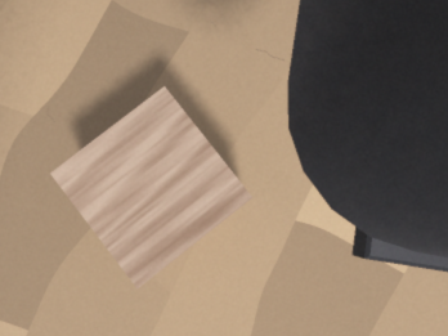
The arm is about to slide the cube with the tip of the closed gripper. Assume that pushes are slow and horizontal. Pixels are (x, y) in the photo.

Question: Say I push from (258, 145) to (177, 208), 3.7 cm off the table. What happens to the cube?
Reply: It slides, and turns clockwise by about 45° (seen from above).

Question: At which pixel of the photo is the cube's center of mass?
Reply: (160, 189)
